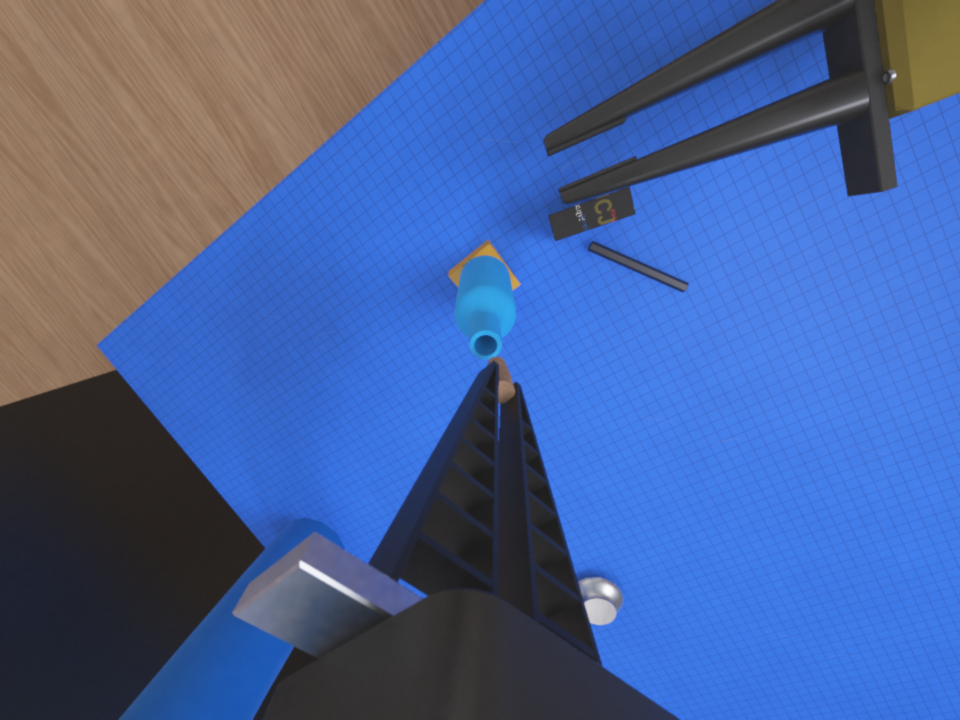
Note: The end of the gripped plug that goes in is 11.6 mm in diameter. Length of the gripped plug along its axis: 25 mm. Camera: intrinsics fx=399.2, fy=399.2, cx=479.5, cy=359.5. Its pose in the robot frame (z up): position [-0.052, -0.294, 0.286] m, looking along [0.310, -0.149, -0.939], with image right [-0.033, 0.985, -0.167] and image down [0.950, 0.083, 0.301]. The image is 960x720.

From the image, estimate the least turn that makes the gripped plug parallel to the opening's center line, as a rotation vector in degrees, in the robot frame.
[3, -1, 0]
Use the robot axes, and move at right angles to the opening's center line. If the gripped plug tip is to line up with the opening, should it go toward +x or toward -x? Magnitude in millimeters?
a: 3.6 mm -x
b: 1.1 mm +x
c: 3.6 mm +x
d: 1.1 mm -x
a
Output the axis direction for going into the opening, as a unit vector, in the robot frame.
[-0.20, -0.16, -0.97]
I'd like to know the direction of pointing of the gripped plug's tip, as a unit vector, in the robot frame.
[-0.22, -0.22, -0.95]
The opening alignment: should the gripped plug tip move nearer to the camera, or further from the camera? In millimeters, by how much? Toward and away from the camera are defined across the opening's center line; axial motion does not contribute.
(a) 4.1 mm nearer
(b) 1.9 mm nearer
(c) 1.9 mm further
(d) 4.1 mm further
a
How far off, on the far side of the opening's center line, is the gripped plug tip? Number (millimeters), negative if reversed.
4.1
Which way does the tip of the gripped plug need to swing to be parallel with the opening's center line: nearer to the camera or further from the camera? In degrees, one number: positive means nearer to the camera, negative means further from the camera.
-1.5
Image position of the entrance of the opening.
(485, 345)
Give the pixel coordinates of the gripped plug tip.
(496, 364)
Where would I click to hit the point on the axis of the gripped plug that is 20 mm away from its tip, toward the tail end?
(500, 386)
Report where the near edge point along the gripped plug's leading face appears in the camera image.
(496, 356)
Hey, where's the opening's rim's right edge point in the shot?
(497, 345)
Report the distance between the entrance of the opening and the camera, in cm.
21.0 cm
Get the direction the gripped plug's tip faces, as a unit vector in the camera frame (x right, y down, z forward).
[-0.05, -0.51, 0.86]
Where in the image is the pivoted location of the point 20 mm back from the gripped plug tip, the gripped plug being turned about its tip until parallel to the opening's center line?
(497, 385)
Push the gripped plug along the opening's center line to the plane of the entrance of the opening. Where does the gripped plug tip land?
(495, 352)
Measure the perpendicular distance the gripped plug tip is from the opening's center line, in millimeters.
6.7 mm
